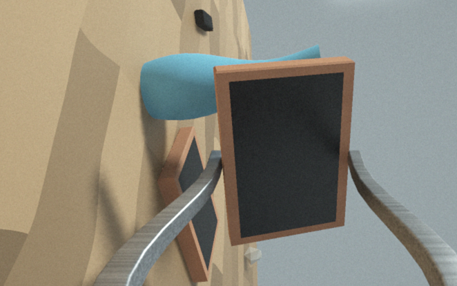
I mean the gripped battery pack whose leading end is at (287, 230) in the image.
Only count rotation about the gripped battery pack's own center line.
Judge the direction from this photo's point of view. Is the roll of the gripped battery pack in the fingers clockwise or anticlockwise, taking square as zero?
Anticlockwise

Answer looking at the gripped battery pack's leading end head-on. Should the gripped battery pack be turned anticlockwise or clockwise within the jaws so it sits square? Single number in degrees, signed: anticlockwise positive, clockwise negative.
+15
